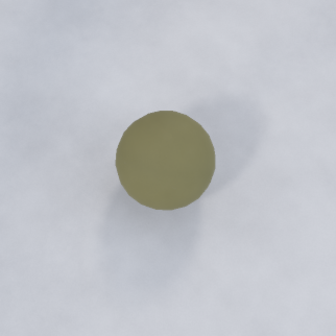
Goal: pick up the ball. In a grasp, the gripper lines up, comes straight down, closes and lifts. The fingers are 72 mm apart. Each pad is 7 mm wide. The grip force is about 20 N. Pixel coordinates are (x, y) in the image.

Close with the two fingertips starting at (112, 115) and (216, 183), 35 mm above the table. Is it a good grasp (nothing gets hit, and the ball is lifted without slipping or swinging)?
Yes
